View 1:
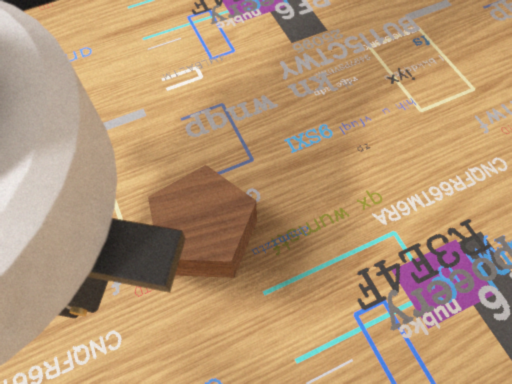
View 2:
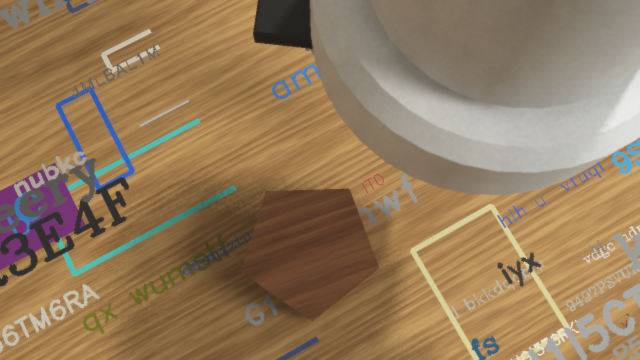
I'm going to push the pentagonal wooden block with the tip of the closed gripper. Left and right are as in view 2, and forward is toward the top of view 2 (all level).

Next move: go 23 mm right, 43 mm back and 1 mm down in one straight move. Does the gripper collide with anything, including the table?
No
